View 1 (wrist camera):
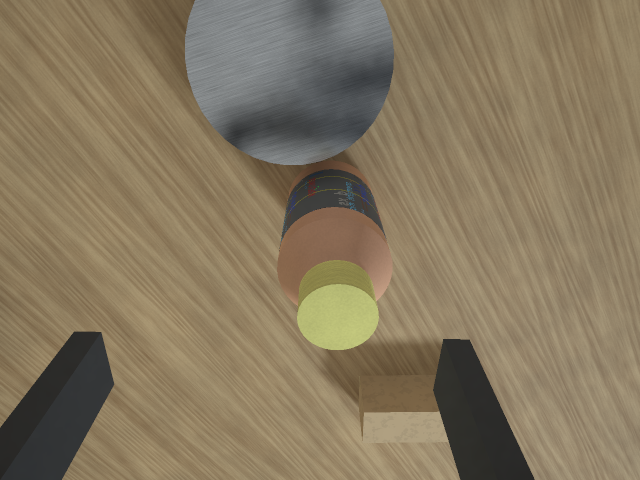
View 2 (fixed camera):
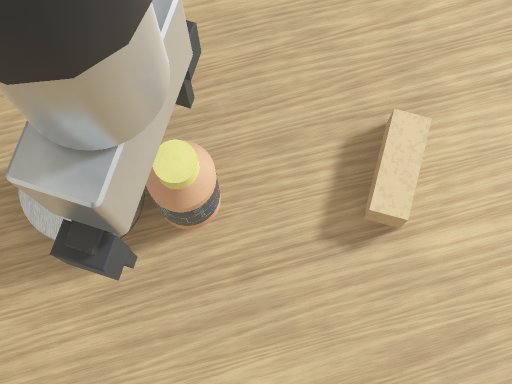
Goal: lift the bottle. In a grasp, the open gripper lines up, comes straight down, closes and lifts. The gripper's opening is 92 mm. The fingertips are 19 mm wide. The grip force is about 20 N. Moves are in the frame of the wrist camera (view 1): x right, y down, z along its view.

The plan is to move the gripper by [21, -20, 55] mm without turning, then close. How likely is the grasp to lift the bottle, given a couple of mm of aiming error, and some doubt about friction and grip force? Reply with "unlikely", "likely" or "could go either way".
likely

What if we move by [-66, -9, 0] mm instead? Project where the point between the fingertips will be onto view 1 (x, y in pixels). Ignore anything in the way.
[41, 325]

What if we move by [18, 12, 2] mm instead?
[337, 400]

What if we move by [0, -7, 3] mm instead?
[275, 331]

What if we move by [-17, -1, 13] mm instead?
[225, 346]
